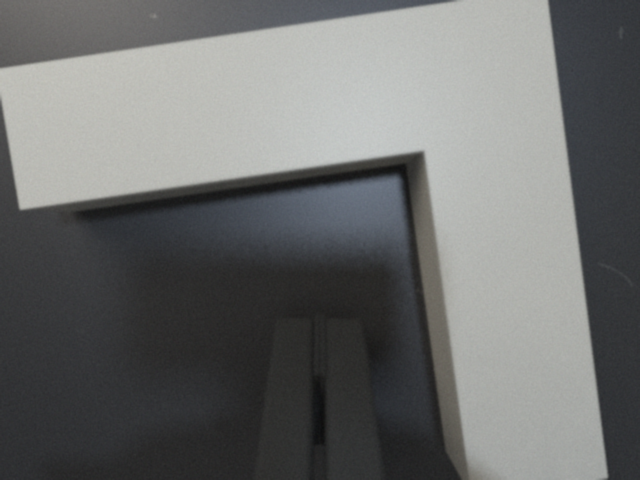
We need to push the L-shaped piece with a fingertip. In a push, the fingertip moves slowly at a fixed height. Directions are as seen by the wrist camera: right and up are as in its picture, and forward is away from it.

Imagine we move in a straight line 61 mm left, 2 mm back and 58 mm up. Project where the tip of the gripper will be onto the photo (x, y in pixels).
[55, 99]

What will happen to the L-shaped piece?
It slides, and turns clockwise by about 20° (seen from above).

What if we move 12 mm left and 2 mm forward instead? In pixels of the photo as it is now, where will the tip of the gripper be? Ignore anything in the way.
[270, 346]

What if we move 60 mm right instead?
[576, 347]
